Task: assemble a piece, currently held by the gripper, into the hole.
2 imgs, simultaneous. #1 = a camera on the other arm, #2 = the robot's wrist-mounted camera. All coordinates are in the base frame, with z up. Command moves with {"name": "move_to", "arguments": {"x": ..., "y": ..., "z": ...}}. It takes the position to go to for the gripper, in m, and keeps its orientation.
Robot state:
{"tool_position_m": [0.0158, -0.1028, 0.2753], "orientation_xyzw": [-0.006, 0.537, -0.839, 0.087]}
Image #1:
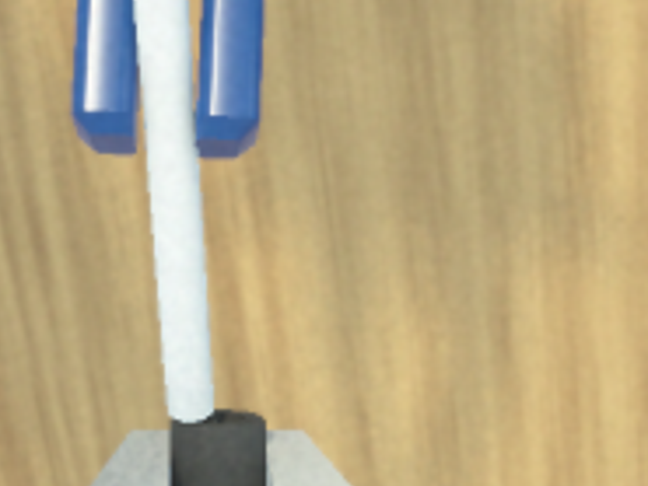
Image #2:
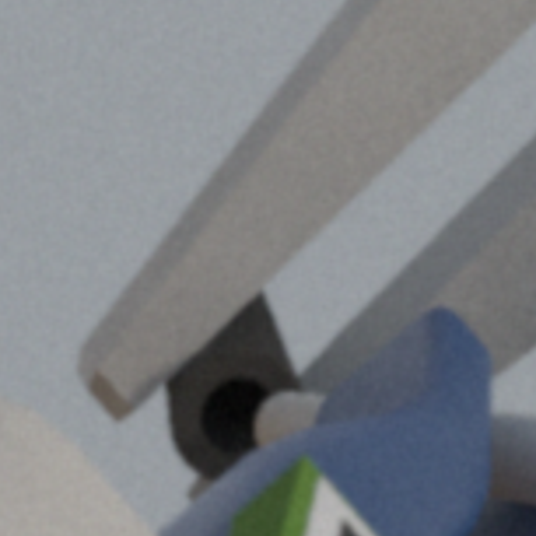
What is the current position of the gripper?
[0.0158, -0.1028, 0.2753]

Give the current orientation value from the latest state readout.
[-0.006, 0.537, -0.839, 0.087]
